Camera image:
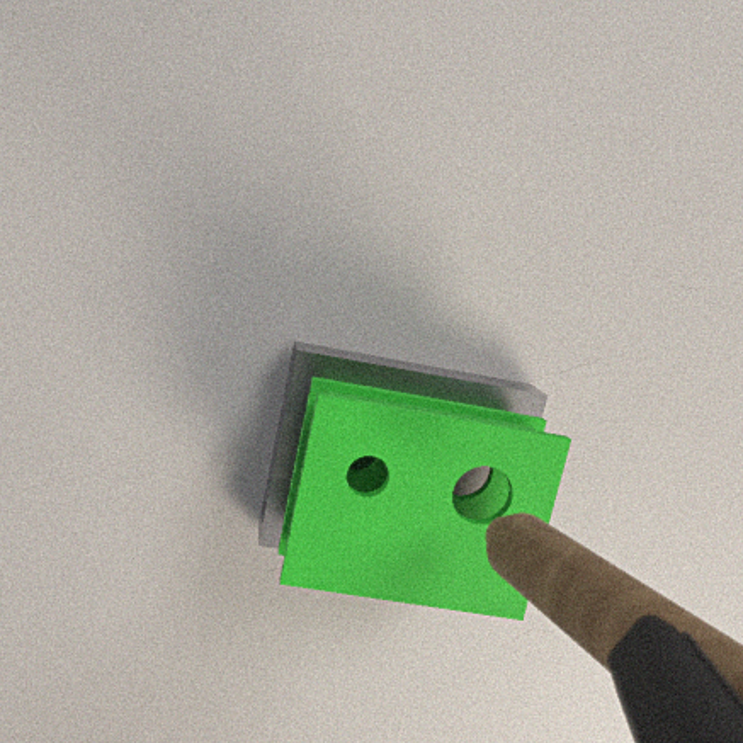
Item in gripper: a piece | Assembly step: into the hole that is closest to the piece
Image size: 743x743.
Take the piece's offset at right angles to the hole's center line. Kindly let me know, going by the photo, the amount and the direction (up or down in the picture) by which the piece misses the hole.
Down, 2.1 mm

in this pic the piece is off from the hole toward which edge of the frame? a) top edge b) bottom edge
b

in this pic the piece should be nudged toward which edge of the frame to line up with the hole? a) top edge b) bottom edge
a

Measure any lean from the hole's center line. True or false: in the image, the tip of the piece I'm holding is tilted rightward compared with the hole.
False

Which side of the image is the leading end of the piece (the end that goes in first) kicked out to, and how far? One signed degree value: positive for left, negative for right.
5°

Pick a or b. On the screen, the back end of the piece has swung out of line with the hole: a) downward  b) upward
b

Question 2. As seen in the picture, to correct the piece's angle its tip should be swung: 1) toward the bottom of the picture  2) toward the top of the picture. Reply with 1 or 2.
2

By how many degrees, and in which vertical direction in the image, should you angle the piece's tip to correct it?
7° up
